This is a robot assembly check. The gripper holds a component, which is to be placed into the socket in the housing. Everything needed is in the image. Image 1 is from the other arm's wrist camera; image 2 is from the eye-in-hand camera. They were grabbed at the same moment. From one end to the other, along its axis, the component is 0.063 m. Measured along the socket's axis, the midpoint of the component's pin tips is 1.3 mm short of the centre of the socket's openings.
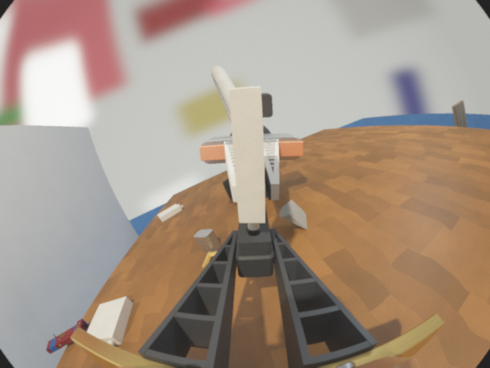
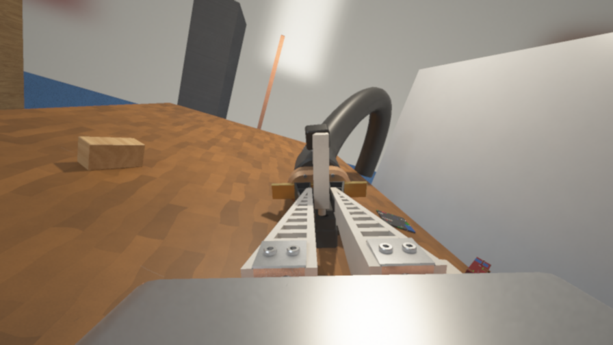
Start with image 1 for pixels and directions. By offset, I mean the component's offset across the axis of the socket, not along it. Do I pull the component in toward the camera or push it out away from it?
Pull it in toward the camera, 1.8 mm.
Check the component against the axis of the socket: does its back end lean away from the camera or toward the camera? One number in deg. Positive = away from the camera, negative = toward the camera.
0
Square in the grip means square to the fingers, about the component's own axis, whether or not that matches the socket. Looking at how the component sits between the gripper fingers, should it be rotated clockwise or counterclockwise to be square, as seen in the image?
Counterclockwise
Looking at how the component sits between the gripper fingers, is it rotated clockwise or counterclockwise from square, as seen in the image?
Clockwise
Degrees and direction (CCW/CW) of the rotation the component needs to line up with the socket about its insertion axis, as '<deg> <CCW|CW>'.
4 CCW
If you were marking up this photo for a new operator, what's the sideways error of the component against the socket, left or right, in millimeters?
Right, 1.2 mm
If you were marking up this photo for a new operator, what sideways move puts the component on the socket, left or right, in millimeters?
Left, 1.2 mm
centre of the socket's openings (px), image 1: (253, 215)
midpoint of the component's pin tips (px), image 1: (255, 211)
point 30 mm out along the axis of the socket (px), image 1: (250, 163)
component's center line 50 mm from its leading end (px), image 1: (250, 120)
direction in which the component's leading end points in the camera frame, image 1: [0.06, 0.93, 0.35]
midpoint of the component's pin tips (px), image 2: (322, 207)
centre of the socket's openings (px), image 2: (323, 208)
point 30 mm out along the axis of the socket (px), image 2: (323, 174)
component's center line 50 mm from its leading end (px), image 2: (321, 149)
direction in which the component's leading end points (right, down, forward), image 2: [0.03, 0.98, 0.19]
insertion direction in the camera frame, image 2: [0.03, 0.98, 0.19]
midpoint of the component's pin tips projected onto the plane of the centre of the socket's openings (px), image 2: (322, 209)
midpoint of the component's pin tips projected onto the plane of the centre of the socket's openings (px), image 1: (255, 213)
